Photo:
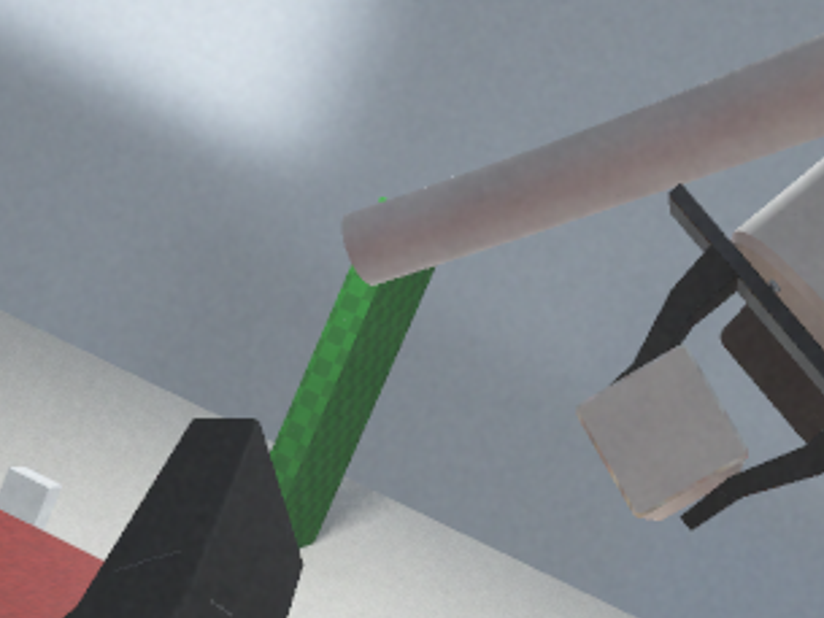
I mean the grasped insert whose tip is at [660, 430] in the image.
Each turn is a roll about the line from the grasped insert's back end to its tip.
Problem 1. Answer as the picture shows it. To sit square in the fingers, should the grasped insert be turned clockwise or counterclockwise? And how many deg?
9° counterclockwise
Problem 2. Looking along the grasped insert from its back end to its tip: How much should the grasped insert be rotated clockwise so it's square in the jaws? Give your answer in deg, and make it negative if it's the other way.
9
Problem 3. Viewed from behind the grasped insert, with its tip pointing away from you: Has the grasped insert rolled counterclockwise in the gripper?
Yes
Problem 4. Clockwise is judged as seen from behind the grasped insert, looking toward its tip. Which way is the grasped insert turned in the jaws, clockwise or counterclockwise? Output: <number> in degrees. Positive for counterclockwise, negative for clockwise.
9
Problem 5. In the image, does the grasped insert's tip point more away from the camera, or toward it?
Toward
